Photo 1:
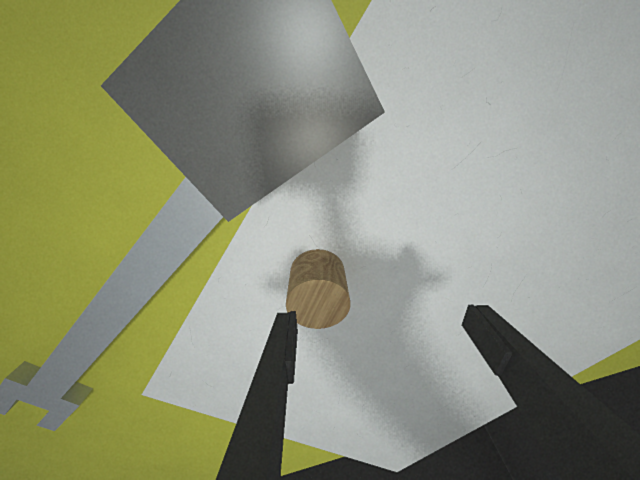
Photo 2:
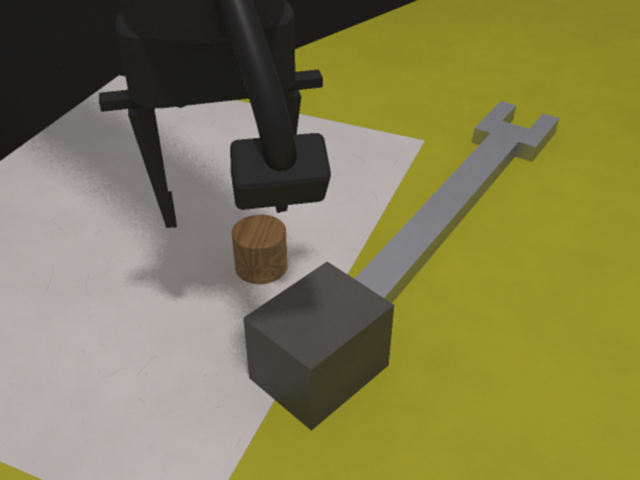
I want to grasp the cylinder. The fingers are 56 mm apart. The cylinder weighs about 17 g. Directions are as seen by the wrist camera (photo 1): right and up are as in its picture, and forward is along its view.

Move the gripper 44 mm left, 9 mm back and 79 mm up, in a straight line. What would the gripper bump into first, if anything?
The plastic block

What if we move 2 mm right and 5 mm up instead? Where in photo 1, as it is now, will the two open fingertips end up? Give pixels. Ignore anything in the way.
(302, 306) and (469, 299)

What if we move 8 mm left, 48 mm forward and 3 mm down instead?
(289, 295) and (395, 292)

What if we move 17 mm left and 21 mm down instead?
(244, 382) and (411, 376)

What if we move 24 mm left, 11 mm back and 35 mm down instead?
(210, 453) and (403, 446)

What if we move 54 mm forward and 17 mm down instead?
(306, 320) and (407, 316)

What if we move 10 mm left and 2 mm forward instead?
(268, 319) and (432, 312)

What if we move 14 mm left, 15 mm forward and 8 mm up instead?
(264, 288) and (405, 283)
